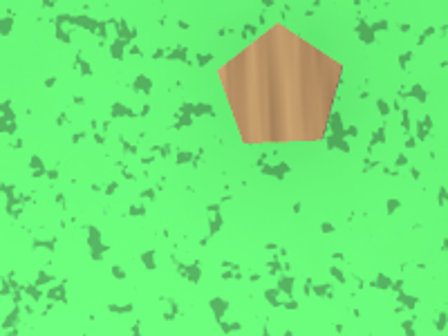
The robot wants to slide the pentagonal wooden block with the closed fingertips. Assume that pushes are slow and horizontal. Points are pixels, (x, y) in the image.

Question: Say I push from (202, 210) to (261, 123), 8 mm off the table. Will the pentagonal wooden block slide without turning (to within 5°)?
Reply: Yes.
